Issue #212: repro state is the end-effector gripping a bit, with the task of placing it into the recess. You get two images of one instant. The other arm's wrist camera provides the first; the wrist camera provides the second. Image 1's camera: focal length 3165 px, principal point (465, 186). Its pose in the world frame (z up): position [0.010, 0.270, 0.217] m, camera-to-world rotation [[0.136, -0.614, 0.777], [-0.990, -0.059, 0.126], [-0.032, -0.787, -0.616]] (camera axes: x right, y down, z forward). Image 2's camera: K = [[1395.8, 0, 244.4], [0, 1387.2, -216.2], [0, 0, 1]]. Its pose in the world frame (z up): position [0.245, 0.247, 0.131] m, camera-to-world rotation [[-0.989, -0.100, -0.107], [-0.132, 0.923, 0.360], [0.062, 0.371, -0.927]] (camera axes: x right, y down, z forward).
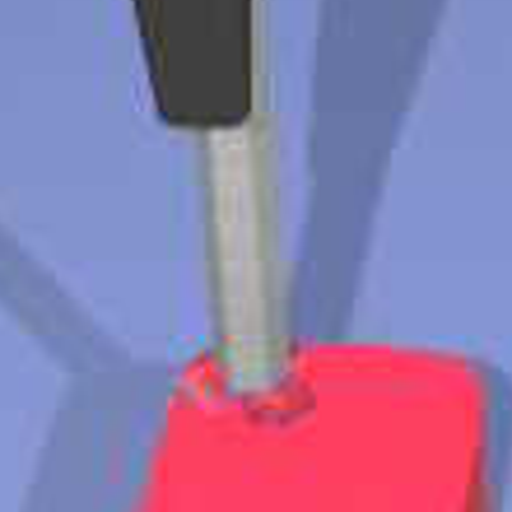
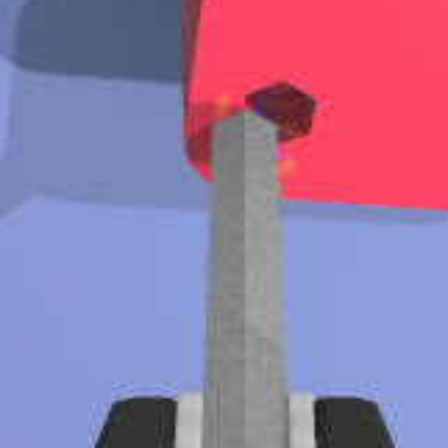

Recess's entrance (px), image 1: (275, 400)
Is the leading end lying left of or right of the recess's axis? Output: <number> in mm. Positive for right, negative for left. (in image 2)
-3.4
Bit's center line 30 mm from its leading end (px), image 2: (244, 376)
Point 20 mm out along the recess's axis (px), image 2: (298, 258)
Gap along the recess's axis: 0.3 mm
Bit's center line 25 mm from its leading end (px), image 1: (235, 154)
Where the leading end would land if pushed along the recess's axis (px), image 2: (244, 135)
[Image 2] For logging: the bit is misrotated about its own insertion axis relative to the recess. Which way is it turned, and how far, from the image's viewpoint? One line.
counterclockwise 8 degrees
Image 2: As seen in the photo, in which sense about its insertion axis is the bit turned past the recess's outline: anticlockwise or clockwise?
anticlockwise
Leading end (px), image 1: (253, 375)
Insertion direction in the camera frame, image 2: [-0.06, -0.37, 0.93]
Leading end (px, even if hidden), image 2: (244, 137)
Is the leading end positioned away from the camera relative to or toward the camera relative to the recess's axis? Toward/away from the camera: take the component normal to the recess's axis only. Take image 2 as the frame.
Away
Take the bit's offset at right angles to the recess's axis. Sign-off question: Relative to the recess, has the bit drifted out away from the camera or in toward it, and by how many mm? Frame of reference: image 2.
Out away from the camera, 1.9 mm
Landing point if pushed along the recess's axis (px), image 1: (253, 378)
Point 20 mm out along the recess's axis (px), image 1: (260, 233)
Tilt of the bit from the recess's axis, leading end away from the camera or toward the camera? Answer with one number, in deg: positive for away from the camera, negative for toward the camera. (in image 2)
1
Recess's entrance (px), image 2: (278, 114)
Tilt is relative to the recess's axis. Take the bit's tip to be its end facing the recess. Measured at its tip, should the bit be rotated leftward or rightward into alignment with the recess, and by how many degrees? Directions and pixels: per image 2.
Leftward, 4°
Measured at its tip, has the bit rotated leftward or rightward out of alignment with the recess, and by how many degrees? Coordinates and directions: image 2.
Rightward, 4°
